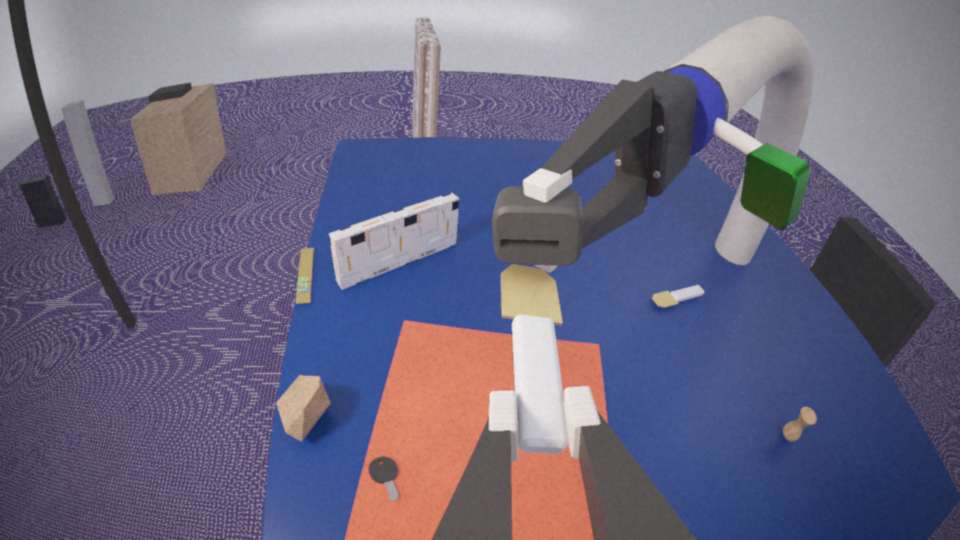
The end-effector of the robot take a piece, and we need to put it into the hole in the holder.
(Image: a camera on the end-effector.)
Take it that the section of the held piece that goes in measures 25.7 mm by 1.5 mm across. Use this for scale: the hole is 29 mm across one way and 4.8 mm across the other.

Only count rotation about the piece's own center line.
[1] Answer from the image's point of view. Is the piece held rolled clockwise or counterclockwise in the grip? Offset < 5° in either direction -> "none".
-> Clockwise
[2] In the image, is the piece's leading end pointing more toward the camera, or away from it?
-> Away
